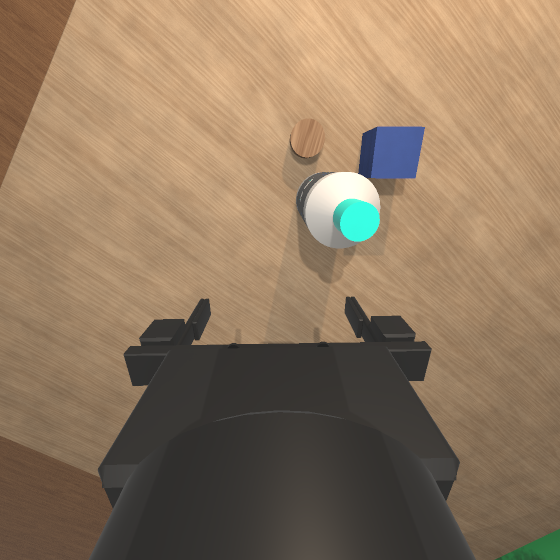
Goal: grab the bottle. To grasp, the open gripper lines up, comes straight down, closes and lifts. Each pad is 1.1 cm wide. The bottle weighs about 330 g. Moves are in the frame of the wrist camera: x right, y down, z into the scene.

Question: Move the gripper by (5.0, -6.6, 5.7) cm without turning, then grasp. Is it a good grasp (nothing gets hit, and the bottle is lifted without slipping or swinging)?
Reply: Yes

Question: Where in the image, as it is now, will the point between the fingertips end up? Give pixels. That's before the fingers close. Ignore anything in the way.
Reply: (340, 215)

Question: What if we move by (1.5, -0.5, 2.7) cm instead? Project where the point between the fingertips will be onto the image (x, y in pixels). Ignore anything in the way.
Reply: (300, 294)

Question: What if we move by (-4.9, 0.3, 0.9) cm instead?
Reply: (198, 309)
